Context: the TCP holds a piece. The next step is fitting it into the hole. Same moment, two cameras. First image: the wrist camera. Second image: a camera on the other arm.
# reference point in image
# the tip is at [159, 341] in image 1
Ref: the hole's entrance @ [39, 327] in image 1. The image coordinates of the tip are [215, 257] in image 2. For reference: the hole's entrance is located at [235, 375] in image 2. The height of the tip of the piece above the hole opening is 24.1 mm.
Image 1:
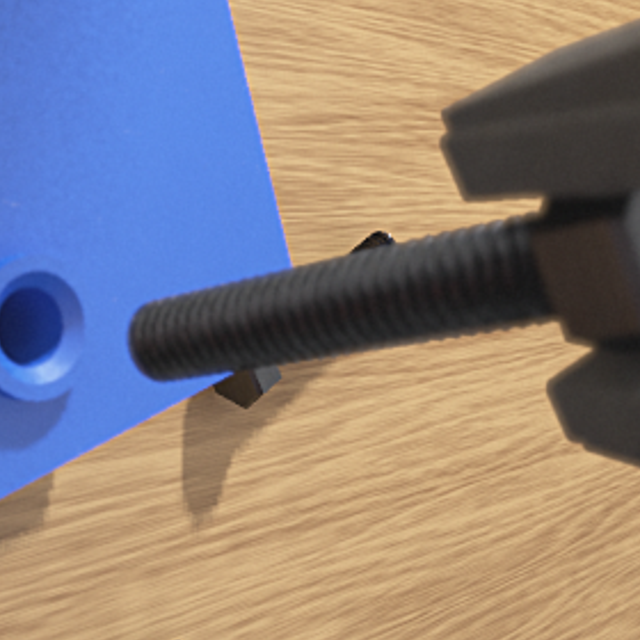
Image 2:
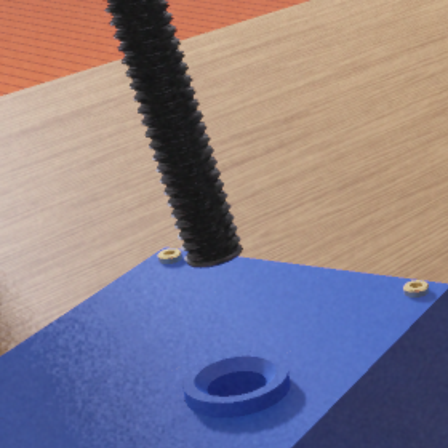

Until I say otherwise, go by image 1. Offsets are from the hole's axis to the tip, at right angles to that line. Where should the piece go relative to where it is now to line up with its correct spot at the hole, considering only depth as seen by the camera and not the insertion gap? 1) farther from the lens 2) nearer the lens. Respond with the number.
1
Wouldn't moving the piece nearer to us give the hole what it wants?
No
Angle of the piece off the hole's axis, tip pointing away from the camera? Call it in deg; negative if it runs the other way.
+3
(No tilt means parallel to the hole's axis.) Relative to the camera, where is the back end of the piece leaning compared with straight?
Toward the camera
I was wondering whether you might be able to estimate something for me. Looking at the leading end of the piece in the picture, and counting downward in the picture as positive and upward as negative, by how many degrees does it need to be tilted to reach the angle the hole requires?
-7°
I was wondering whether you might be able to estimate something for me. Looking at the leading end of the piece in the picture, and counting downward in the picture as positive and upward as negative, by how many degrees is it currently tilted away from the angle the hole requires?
+7°
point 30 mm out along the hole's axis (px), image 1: [199, 325]
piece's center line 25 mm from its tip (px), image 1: [310, 312]
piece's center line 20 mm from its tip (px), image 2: [180, 143]
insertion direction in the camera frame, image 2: [0.05, 0.86, 0.50]
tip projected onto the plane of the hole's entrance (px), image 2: [238, 380]
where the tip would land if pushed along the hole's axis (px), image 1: [33, 341]
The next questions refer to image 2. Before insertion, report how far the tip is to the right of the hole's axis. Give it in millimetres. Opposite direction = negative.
0
